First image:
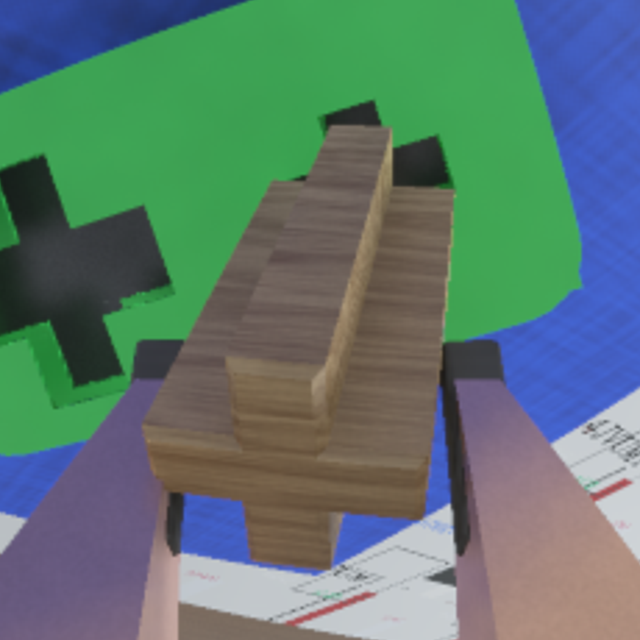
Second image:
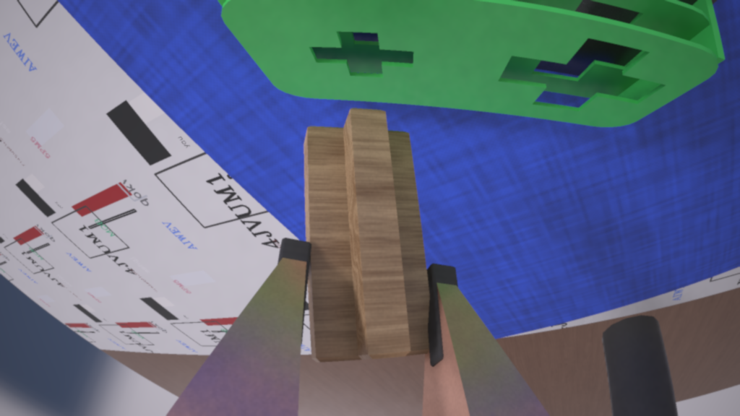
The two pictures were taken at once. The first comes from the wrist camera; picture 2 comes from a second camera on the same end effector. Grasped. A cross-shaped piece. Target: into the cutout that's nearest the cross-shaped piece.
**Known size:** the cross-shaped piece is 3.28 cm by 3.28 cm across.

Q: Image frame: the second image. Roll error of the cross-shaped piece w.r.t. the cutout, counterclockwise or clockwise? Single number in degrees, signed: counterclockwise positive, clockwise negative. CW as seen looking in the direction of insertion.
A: -18
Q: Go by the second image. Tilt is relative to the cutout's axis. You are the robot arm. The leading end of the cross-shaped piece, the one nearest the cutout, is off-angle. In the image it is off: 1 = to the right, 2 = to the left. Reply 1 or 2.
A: 2
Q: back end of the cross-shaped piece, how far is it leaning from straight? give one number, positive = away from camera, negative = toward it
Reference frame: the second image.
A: -16°
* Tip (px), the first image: (363, 208)
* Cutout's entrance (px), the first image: (369, 185)
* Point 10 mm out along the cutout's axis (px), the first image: (369, 192)
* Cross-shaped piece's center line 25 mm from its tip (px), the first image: (342, 278)
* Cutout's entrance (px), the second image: (362, 56)
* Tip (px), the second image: (355, 134)
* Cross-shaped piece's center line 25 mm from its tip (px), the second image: (361, 206)
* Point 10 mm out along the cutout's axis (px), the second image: (359, 83)
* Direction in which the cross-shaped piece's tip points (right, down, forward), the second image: [-0.08, -0.93, 0.35]
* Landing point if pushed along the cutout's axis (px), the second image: (364, 56)
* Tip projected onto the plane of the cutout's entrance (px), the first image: (366, 186)
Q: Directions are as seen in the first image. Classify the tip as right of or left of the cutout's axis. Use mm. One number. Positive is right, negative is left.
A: -0.8
